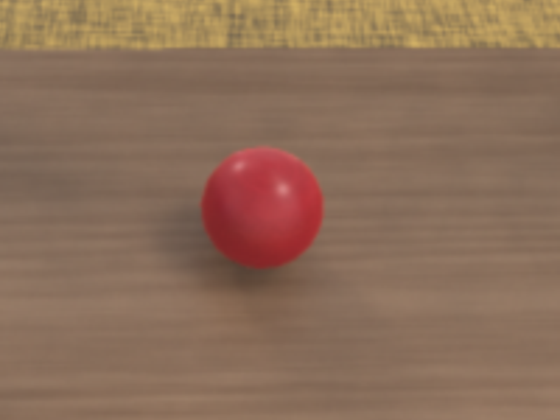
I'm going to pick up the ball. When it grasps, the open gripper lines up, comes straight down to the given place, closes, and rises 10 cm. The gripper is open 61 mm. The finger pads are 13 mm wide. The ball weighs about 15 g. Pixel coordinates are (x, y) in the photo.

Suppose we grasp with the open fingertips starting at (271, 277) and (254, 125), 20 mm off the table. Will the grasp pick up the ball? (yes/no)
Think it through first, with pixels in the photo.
Way in: clear.
The fingers overlap it by 16 mm from their tips.
Width at the pads: 35 mm
Once gripped, the pads press on it about 10° from head-on.
Weight: about 15 g
Center of mass: (261, 207), 0 mm horizontally from the middle of where it's gripped
The pads can hold that.
Answer: yes
